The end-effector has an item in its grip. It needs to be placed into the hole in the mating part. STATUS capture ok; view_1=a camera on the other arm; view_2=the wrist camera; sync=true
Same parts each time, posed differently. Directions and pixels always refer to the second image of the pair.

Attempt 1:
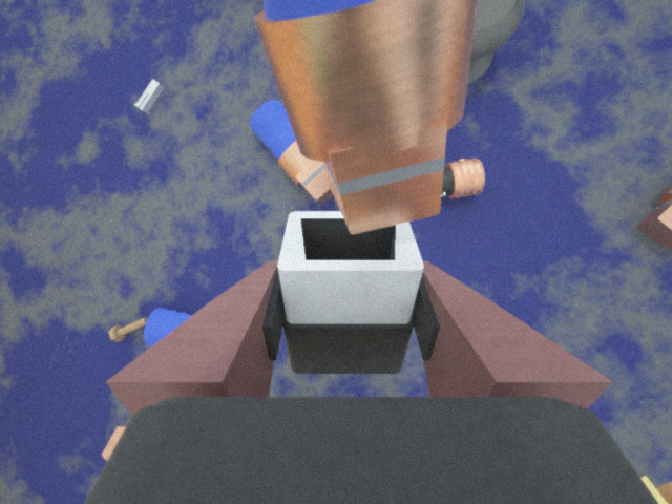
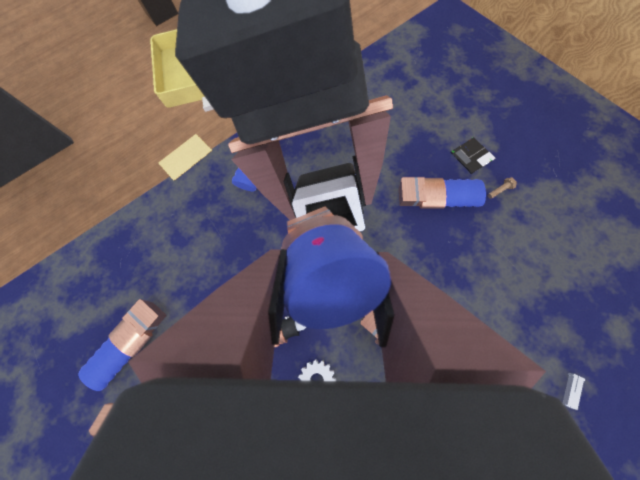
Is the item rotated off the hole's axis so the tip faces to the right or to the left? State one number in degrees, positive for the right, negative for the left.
-7.5
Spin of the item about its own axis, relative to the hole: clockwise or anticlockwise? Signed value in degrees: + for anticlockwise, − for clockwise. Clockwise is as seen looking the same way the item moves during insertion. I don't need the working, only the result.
+5.7
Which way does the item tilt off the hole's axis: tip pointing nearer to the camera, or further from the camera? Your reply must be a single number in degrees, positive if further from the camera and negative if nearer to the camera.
+15.1
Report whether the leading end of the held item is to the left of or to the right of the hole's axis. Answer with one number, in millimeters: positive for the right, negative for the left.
-10
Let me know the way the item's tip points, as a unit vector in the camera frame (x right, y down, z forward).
[-0.11, -0.25, 0.96]

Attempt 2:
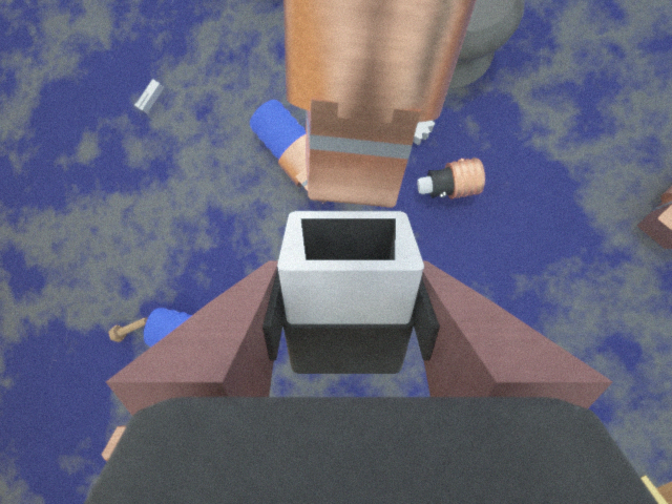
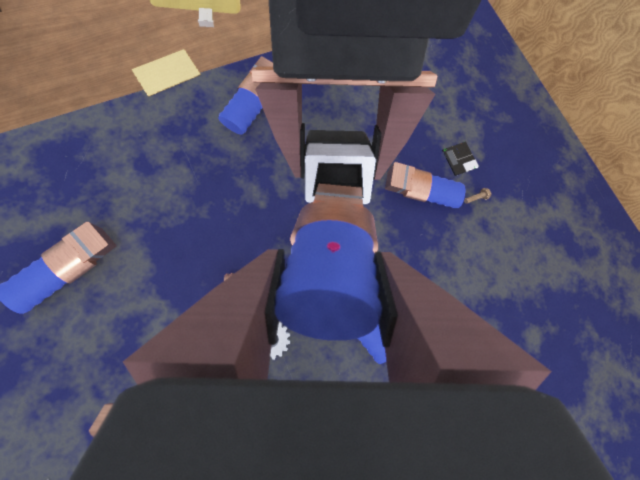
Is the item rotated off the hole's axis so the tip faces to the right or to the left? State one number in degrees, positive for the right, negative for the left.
+4.3
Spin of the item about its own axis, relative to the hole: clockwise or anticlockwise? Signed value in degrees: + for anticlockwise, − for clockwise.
-2.3
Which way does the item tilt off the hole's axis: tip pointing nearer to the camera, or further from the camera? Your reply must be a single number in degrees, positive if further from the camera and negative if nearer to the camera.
+5.3
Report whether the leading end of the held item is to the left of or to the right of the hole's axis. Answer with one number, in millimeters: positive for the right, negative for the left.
-2
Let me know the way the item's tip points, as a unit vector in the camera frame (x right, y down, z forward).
[0.10, -0.50, 0.86]

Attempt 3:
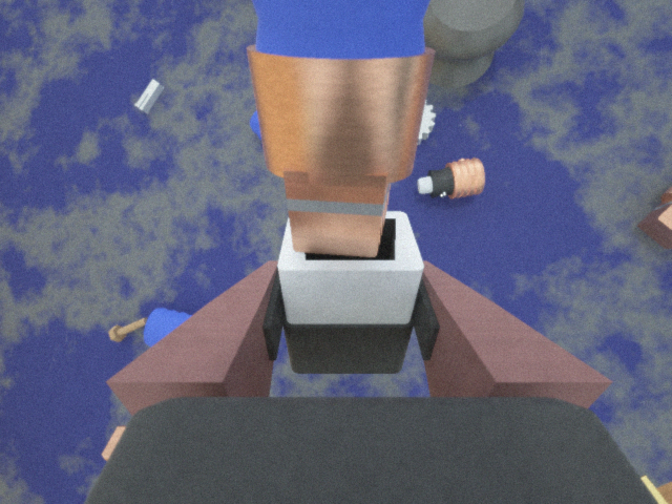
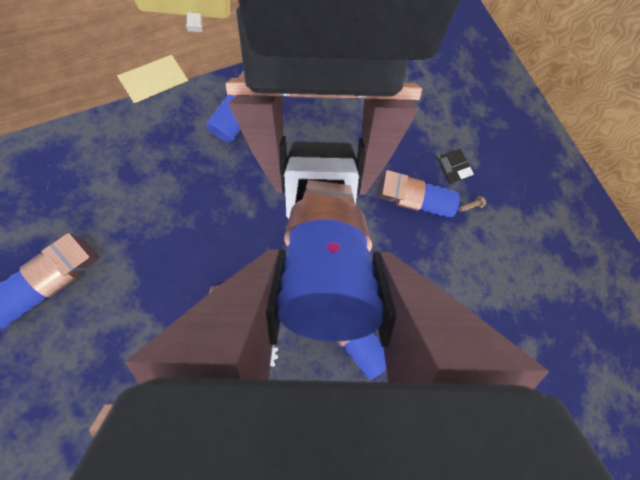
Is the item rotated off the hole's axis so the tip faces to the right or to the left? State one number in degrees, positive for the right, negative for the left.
+0.1
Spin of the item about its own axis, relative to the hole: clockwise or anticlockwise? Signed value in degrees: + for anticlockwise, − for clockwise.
-5.8
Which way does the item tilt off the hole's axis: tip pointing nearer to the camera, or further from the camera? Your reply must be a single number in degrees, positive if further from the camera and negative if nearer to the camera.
+3.0
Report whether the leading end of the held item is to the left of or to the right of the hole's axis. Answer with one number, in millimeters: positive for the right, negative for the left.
+4
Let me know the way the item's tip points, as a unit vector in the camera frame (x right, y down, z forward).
[0.01, -0.52, 0.85]

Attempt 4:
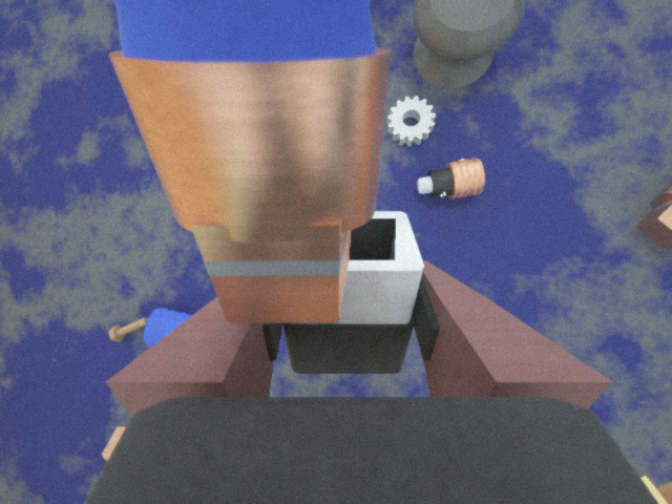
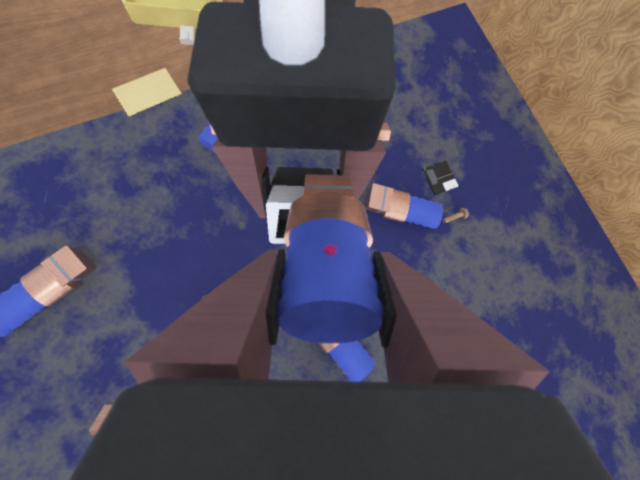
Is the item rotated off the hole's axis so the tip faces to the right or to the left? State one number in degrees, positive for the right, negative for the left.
0.0
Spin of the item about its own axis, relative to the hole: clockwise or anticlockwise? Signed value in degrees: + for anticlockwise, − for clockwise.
+0.5
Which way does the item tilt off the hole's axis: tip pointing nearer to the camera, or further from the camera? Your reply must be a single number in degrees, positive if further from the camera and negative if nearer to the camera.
0.0
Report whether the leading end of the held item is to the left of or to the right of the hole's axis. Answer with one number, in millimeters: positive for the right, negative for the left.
+15
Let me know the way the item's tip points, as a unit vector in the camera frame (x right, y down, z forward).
[0.01, -0.58, 0.81]

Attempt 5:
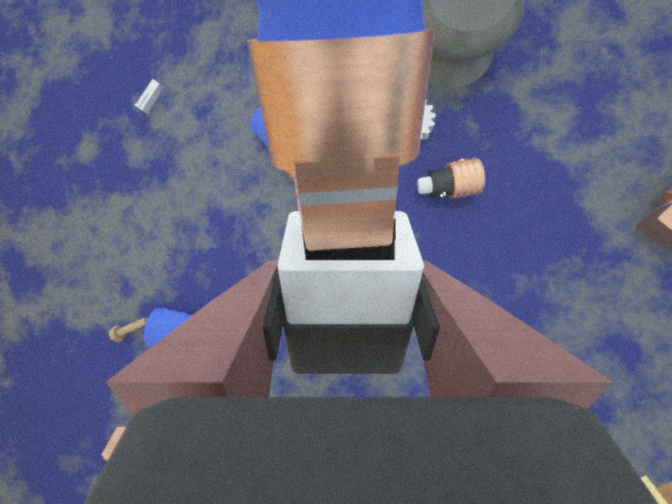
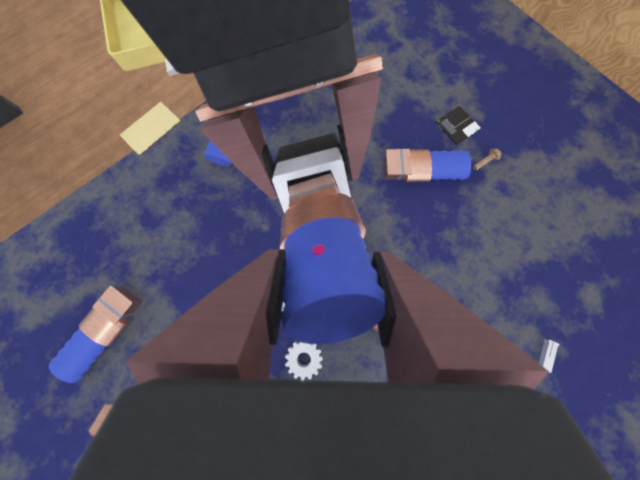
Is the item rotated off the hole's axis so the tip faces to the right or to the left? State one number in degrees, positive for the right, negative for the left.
-2.7
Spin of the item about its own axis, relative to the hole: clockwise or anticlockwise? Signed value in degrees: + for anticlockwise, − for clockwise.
+2.6
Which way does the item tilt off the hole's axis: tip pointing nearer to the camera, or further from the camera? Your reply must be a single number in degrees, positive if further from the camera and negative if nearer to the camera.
+0.5
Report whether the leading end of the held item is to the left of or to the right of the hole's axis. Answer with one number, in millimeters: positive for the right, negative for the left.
+1
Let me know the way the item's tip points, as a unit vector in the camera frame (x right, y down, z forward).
[-0.08, -0.55, 0.83]

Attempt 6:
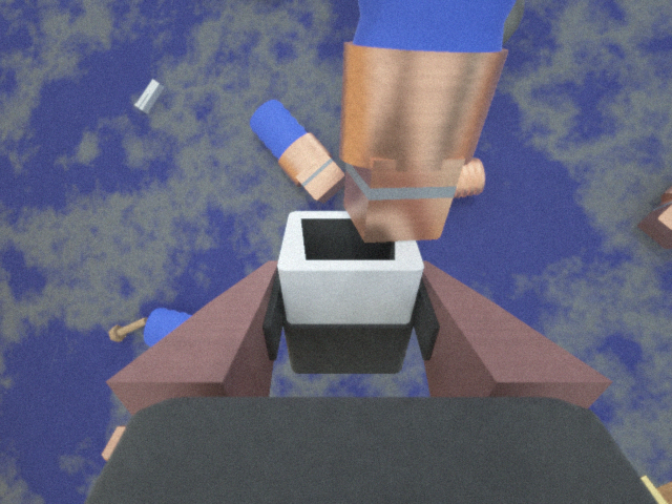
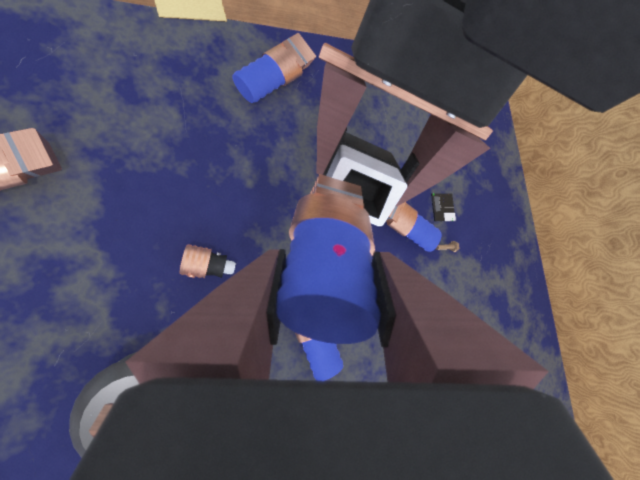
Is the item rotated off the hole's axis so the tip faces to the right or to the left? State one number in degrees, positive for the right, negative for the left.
+1.9
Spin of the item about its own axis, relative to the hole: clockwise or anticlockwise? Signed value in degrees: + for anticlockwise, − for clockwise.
+7.1
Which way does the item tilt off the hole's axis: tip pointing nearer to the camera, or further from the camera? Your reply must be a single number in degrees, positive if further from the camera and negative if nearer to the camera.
+1.1
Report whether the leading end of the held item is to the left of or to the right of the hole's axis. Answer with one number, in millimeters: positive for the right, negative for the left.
-16
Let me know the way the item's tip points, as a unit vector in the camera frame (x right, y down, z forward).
[0.07, -0.55, 0.83]
